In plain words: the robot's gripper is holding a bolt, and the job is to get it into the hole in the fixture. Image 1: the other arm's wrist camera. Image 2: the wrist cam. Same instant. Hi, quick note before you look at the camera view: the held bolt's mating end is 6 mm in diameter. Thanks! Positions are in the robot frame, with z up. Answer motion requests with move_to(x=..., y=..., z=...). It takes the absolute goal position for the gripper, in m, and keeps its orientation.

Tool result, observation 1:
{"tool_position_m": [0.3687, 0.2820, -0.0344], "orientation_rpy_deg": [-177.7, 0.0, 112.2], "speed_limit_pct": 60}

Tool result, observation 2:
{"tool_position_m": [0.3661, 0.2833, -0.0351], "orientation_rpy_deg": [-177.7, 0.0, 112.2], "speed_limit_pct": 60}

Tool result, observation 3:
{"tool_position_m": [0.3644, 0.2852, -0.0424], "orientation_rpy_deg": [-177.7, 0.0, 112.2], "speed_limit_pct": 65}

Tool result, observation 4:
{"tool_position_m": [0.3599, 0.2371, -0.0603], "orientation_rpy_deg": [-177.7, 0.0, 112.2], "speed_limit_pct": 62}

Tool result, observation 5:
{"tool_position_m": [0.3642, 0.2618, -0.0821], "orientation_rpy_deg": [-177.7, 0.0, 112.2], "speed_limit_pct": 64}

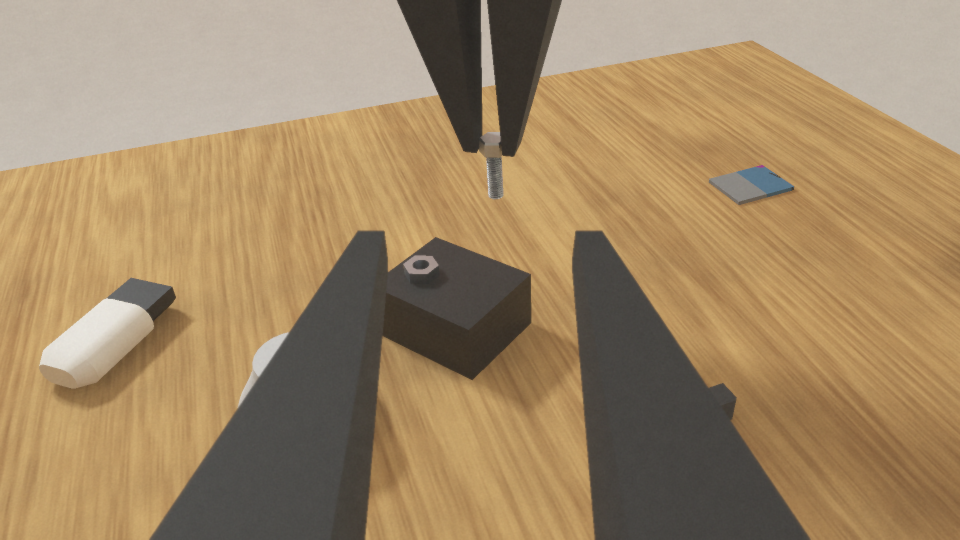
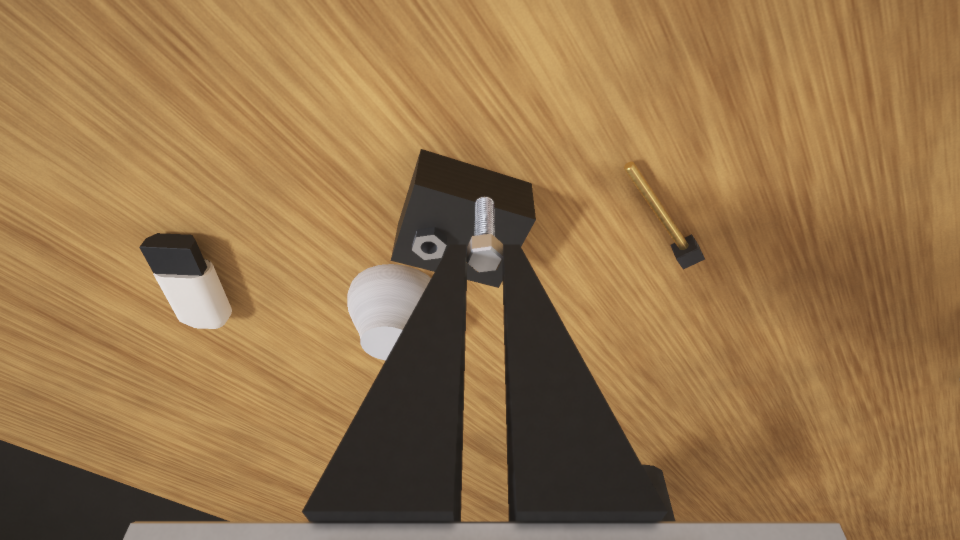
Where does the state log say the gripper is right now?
[0.3642, 0.2618, -0.0821]
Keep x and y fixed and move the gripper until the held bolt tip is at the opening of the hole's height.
move_to(x=0.3642, y=0.2618, z=-0.0966)
